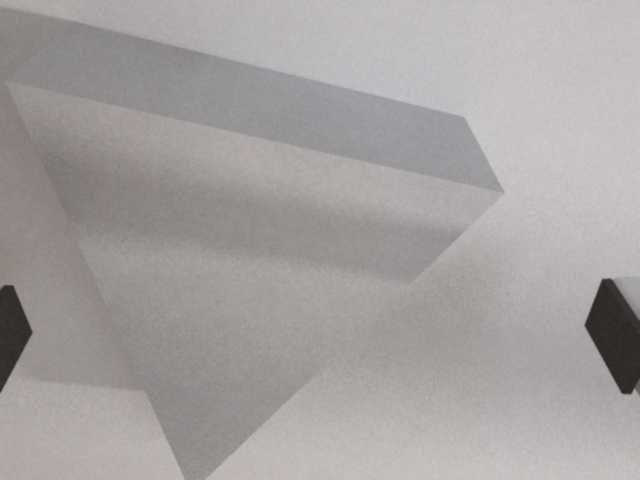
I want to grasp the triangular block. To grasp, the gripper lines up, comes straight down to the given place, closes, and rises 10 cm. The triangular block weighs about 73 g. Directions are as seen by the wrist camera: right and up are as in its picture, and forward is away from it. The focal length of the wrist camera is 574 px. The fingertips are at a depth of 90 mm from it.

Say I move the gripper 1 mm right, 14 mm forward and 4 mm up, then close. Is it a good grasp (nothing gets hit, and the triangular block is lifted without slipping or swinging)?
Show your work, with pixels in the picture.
Open fingertips: (69, 274) and (559, 269)
Their height above the table: 16 mm
Way in: clear.
The fingers overlap it by 10 mm from their tips.
Width at the pads: 49 mm
Once gripped, the pads press on it about 20° from head-on.
Weight: about 73 g
Center of mass: (243, 251), 4 mm horizontally from the middle of where it's gripped
The pads can hold that.
Answer: Yes
